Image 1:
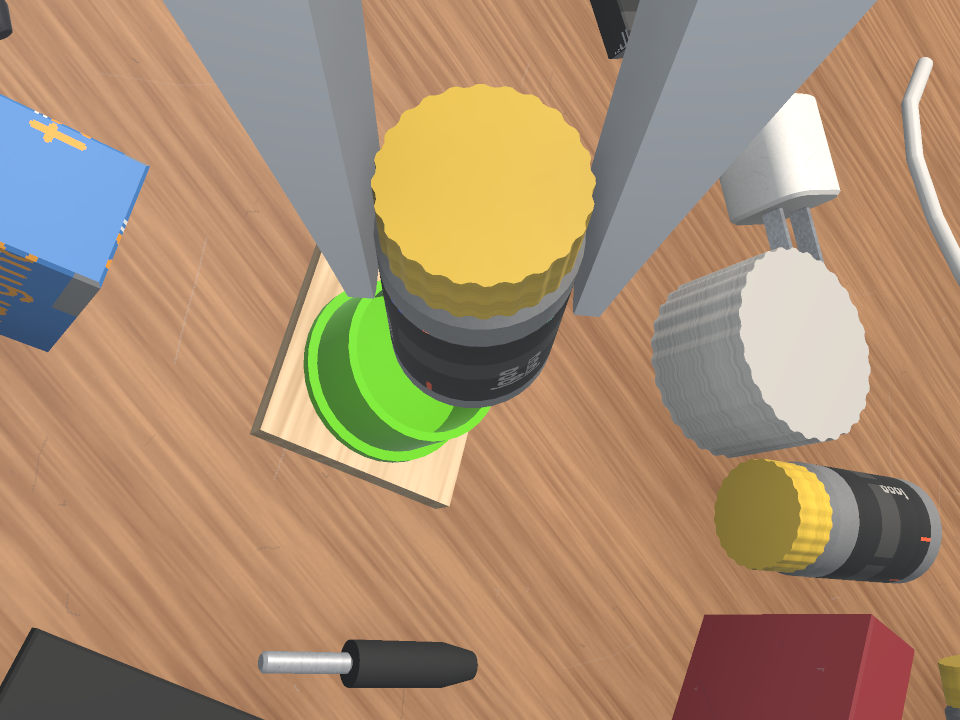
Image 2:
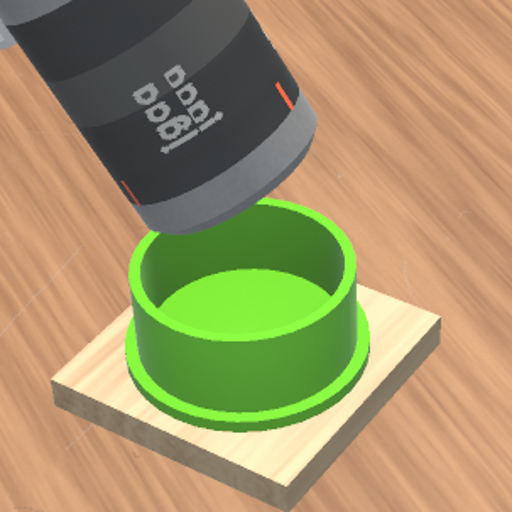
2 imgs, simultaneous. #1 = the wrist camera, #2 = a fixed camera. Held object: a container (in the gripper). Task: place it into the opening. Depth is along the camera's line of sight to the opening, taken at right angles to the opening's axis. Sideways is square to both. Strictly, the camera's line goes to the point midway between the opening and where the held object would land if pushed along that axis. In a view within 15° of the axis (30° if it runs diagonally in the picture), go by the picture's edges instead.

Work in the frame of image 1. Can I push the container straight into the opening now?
Not yet. Tilt the container's rear end 16° toward the bottom of the picture and 27° further from the camera, pivoting on its leading end. Then push it straight in.
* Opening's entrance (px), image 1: [428, 354]
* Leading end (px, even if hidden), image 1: [471, 333]
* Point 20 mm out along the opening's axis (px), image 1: [483, 330]
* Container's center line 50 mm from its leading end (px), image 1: [481, 214]
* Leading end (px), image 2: [237, 179]
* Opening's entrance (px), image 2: [242, 266]
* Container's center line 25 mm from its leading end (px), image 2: [143, 39]
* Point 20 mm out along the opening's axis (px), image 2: [234, 158]
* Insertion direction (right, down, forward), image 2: [0.04, 0.73, 0.69]
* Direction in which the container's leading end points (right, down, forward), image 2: [0.52, 0.74, 0.43]
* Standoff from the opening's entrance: 15.9 mm
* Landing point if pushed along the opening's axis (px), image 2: [243, 264]
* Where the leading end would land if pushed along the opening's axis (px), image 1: [428, 352]
